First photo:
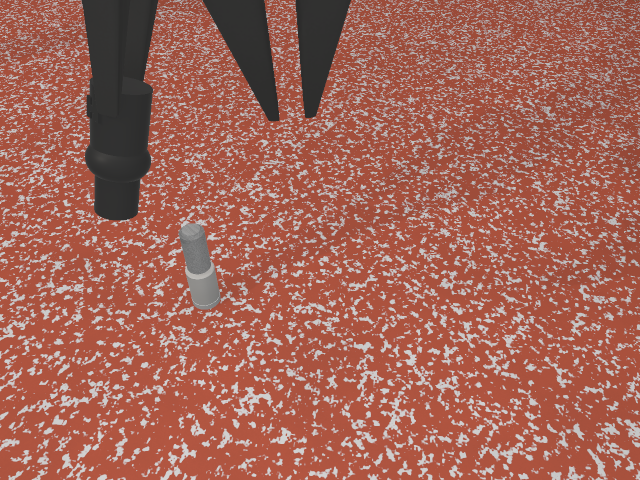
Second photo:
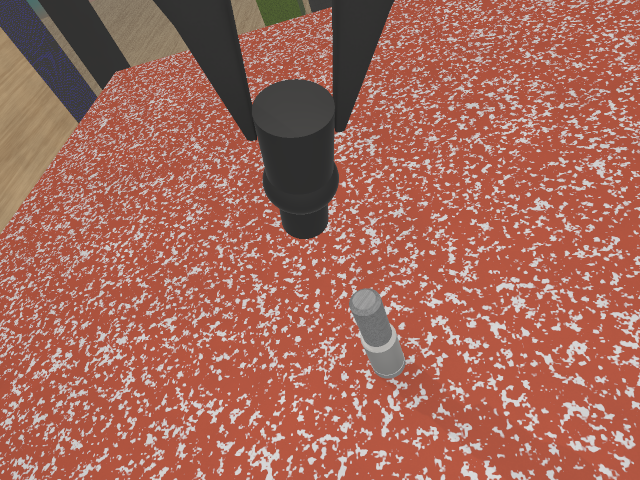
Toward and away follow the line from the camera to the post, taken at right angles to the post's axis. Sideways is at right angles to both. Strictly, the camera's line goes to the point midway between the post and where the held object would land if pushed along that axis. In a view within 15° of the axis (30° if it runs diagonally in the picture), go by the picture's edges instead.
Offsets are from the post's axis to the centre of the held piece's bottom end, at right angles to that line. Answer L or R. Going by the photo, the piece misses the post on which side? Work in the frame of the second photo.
L
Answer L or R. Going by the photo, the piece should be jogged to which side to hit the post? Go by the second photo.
R
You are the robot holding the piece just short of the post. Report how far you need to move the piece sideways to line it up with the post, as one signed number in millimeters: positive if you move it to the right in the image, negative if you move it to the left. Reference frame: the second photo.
+10.0 mm
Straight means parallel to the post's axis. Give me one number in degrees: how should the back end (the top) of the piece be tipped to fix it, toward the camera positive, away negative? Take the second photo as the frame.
-15°
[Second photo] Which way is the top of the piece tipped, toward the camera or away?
toward
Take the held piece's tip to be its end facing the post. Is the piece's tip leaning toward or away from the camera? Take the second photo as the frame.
It's leaning away from the camera.
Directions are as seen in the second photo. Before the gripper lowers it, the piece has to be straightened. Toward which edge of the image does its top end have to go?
Left
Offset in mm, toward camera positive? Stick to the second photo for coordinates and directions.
-32.3 mm
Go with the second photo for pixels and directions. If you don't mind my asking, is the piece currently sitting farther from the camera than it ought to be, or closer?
farther
